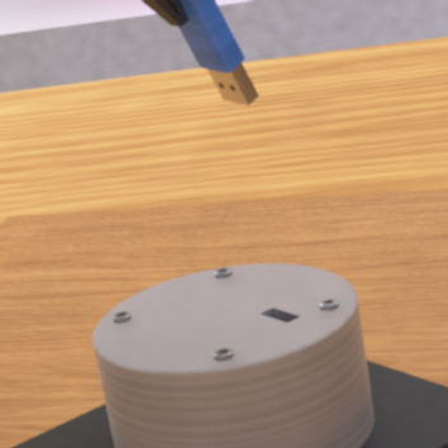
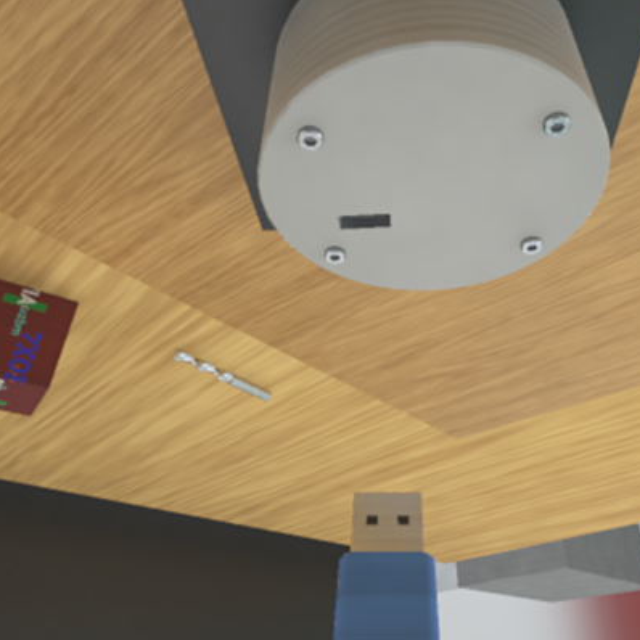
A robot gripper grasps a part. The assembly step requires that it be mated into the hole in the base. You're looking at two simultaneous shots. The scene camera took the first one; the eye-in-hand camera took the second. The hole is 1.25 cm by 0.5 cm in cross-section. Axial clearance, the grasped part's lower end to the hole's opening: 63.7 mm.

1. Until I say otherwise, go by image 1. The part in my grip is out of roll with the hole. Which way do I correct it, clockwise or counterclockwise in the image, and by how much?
Counterclockwise, by 3°.
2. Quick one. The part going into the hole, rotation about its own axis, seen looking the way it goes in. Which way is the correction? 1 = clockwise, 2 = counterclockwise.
2
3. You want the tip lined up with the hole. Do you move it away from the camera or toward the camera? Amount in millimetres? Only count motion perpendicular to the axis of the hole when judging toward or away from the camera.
4.7 mm toward
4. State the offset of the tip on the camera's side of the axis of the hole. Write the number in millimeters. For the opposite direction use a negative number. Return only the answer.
-4.7
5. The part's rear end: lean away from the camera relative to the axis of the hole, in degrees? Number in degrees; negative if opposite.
-13
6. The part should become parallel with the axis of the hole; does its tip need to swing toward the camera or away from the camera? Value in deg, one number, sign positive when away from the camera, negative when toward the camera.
-13
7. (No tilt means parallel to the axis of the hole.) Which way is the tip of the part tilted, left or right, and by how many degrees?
Right, 17 degrees
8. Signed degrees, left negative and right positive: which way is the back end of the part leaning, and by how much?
-17°
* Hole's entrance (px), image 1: (280, 315)
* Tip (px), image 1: (241, 98)
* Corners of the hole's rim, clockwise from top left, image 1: (259, 313), (272, 307), (300, 316), (287, 322)
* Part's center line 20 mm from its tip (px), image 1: (210, 39)
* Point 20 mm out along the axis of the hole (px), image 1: (269, 250)
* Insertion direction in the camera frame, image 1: [0.17, 0.92, 0.36]
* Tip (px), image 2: (387, 499)
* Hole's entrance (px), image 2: (364, 221)
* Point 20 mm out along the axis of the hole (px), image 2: (364, 290)
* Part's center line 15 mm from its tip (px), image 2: (387, 582)
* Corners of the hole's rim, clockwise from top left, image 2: (337, 216), (390, 213), (391, 227), (340, 229)
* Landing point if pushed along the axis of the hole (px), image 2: (383, 226)
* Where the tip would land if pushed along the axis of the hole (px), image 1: (275, 309)
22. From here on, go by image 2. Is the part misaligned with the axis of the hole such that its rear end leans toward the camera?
Yes
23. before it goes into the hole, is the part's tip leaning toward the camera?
no
